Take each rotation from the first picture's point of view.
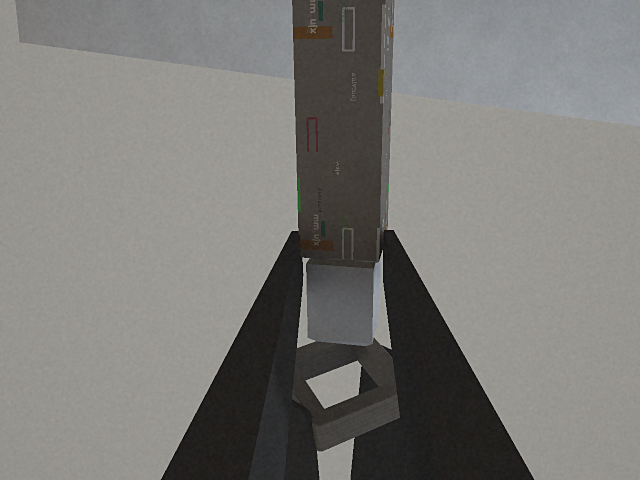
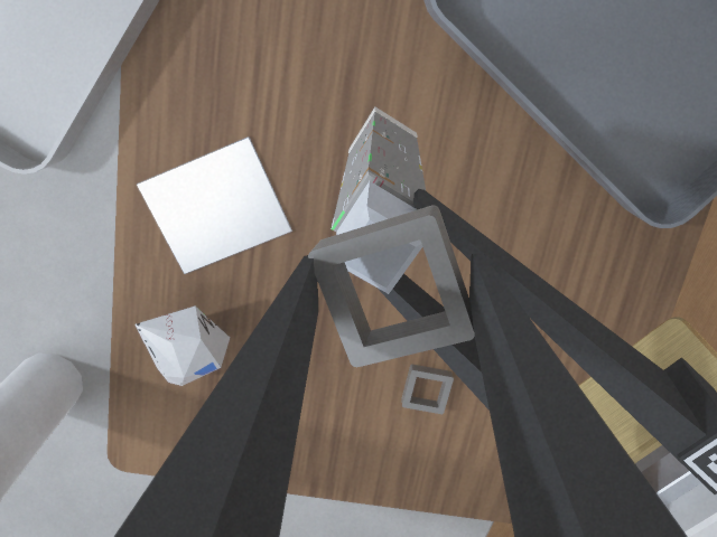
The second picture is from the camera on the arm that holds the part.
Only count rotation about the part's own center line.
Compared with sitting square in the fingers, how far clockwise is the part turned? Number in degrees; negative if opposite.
19
